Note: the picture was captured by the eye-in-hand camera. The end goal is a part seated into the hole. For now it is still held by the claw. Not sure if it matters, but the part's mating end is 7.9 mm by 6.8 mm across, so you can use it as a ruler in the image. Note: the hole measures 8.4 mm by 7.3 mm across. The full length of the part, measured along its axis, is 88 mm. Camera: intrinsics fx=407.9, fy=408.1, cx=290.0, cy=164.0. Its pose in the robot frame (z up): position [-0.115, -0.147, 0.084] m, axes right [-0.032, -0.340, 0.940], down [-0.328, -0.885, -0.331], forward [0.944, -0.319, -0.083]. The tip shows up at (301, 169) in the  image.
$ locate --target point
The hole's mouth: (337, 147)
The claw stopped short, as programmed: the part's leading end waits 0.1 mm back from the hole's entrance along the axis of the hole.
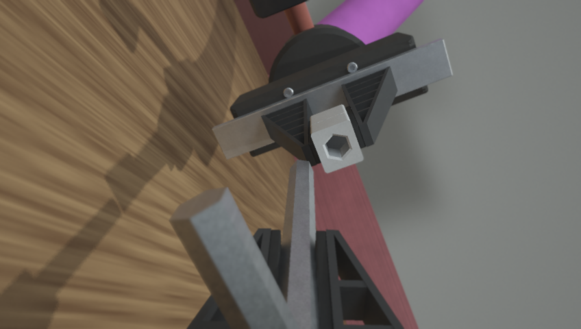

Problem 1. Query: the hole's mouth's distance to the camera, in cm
13.5 cm

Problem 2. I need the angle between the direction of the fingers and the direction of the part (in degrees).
9

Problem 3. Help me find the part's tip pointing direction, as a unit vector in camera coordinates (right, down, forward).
[0.04, -0.34, 0.94]

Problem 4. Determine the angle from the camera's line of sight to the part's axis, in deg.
21

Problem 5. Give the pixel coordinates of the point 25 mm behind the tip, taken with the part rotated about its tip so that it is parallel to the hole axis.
(301, 201)

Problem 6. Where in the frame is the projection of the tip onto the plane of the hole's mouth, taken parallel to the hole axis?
(301, 169)

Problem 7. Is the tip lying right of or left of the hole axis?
left

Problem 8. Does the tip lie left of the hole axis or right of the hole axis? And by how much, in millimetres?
12.5 mm left

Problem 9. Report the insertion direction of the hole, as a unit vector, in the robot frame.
[1.00, 0.00, 0.07]

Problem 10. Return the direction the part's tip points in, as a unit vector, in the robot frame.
[1.00, -0.01, 0.07]

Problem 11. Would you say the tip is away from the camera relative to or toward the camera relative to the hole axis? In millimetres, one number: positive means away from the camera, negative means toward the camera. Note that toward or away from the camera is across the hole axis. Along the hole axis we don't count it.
6.4

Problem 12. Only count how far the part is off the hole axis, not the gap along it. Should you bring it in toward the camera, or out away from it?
In toward the camera

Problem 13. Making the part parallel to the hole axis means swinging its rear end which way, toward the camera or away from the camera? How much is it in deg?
1° away

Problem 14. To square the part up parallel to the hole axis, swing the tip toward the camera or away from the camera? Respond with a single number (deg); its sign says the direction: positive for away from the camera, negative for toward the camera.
-1

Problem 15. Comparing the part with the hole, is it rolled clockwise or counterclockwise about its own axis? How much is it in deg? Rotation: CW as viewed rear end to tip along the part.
1° counterclockwise

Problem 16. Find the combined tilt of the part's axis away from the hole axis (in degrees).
1
